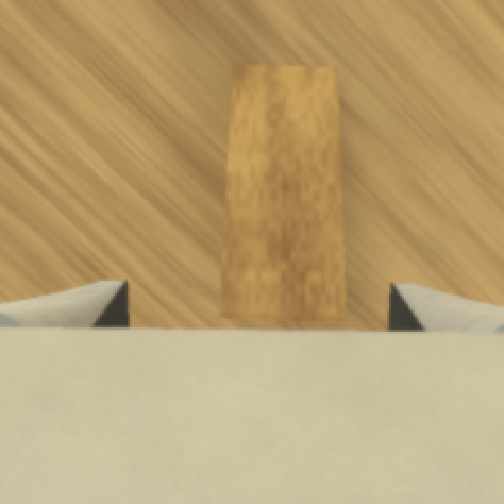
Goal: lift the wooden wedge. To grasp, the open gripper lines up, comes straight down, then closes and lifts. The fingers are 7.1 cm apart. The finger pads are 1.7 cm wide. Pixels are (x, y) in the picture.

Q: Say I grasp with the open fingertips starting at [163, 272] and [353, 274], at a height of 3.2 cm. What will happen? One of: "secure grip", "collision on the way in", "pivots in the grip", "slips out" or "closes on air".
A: secure grip
